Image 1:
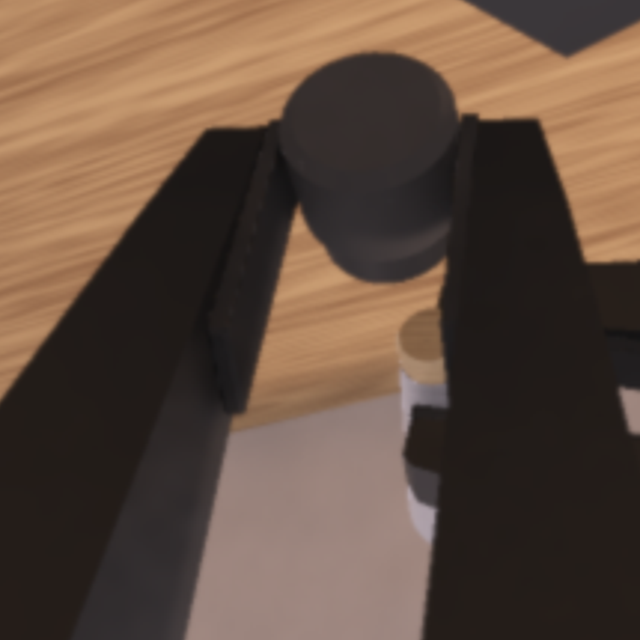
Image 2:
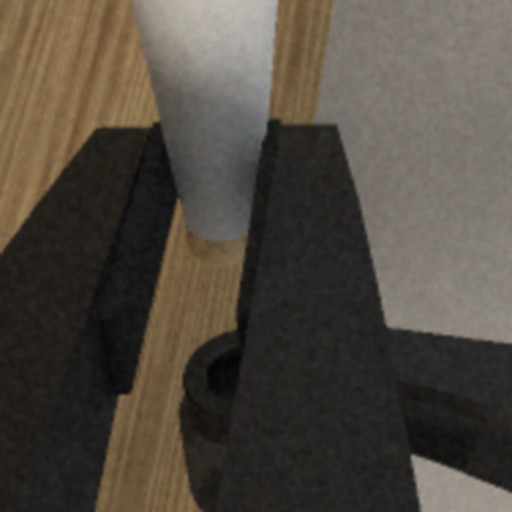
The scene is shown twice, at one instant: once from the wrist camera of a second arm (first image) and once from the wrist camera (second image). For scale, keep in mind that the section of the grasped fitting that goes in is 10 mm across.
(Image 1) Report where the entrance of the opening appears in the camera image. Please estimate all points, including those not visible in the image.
(391,225)
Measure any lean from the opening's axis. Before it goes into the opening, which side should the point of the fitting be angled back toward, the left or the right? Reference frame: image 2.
It should be angled back toward the right.
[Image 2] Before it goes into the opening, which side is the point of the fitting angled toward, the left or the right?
It's angled toward the left.
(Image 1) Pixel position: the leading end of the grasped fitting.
(429,334)
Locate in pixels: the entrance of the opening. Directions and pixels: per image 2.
(242,370)
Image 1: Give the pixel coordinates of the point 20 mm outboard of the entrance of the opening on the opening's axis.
(409,306)
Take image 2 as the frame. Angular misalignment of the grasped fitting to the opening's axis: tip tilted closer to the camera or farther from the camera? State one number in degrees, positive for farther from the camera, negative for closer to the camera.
2.3
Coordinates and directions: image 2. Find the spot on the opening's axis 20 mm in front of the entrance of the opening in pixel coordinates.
(228,269)
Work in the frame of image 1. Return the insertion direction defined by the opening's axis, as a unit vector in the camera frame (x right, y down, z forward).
[-0.03, -0.66, -0.75]
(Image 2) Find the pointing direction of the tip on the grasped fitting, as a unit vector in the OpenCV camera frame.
[0.00, 0.85, 0.53]
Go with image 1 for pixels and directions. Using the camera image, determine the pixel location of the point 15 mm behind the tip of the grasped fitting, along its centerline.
(442,389)
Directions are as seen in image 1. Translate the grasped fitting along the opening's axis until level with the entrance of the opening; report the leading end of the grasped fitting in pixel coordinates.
(408,229)
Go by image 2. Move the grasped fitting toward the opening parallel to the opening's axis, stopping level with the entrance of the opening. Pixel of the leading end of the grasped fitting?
(242,381)
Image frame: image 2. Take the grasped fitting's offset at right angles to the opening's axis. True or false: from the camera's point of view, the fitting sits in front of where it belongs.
True
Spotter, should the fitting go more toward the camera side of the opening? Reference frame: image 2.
No
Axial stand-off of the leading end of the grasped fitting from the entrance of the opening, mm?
27 mm
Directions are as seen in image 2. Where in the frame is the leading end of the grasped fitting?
(224,243)
